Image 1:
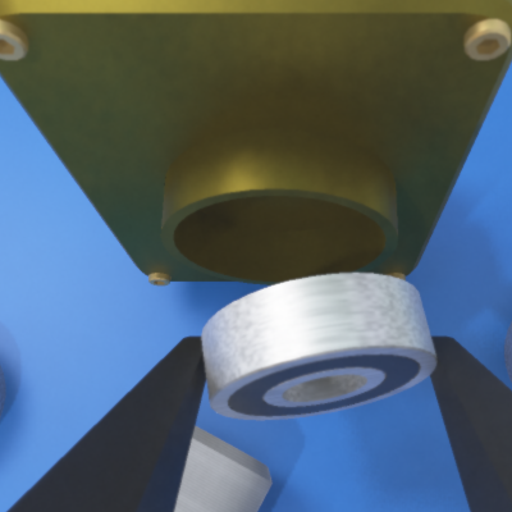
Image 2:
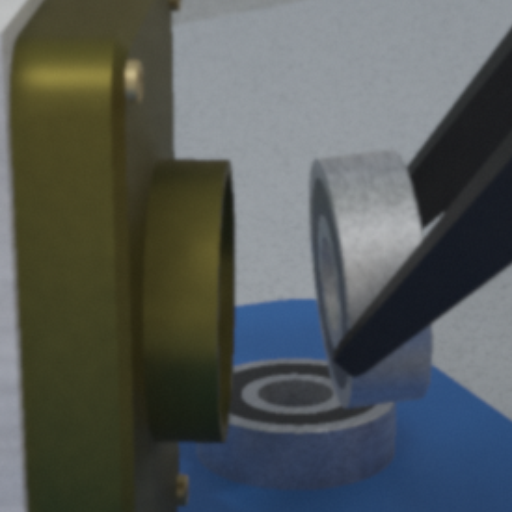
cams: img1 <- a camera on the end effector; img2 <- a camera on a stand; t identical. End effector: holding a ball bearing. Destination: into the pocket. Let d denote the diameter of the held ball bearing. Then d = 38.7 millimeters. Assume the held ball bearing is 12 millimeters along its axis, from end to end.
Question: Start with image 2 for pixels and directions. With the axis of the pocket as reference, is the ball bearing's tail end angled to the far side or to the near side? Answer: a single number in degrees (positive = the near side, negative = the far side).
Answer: -8
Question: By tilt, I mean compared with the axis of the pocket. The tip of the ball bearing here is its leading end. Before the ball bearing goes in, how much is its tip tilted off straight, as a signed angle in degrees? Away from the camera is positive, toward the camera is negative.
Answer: -8°
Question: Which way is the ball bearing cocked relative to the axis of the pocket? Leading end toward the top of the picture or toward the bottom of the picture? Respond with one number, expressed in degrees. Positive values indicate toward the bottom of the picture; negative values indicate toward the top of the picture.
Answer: 8
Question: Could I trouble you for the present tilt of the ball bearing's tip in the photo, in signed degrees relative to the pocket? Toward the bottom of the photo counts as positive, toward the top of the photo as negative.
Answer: +8°
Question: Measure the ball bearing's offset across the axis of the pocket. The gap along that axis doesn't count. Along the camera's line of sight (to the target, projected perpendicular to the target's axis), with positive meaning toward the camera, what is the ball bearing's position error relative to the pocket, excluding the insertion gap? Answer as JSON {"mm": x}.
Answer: {"mm": -5.2}
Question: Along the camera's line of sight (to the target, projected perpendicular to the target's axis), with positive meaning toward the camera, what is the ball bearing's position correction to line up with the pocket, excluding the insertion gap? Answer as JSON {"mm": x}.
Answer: {"mm": 5.2}
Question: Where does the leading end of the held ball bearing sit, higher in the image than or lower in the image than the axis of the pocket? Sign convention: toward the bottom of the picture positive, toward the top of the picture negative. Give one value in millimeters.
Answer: -2.9
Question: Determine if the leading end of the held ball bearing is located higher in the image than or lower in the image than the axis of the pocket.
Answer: Higher
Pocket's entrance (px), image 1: [280, 245]
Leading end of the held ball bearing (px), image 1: [312, 323]
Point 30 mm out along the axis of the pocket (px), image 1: [277, 408]
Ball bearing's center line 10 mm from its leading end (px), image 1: [322, 377]
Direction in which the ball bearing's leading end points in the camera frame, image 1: [-0.18, -0.91, 0.38]
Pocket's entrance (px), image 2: [227, 301]
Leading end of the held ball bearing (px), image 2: [329, 284]
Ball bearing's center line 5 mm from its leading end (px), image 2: [361, 280]
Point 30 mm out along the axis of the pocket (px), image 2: [426, 304]
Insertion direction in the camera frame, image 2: [-0.99, -0.02, 0.12]
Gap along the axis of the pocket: 15.4 mm
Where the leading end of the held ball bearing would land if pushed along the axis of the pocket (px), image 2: [229, 282]
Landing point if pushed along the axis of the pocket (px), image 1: [311, 243]
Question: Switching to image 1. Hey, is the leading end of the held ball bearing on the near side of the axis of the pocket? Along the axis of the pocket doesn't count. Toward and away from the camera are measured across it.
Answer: Yes
